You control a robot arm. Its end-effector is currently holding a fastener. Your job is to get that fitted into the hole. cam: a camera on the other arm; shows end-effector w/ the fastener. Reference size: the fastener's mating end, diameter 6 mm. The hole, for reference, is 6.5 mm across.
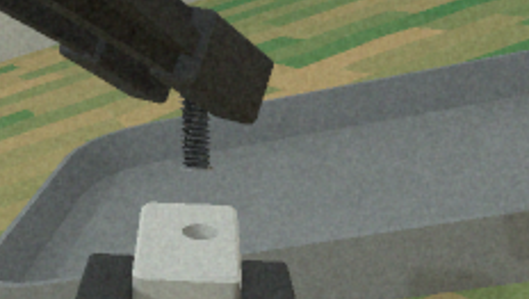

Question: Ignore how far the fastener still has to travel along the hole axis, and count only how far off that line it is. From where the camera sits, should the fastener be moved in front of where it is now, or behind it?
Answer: behind
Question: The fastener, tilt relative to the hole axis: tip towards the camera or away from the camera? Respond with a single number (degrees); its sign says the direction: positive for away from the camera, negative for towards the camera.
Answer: -21
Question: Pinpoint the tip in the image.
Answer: (196, 170)
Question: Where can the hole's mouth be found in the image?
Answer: (200, 231)
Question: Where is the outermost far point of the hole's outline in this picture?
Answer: (200, 224)
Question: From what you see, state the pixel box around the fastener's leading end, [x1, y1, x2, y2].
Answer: [179, 169, 213, 170]
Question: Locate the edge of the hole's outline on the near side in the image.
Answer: (200, 240)
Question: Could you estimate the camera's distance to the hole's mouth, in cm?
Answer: 18.7 cm
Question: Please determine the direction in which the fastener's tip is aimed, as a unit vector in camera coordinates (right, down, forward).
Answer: [0.02, 1.00, -0.05]
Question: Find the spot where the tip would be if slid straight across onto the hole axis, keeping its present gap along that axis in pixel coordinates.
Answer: (202, 166)
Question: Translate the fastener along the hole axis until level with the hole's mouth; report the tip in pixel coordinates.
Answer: (194, 235)
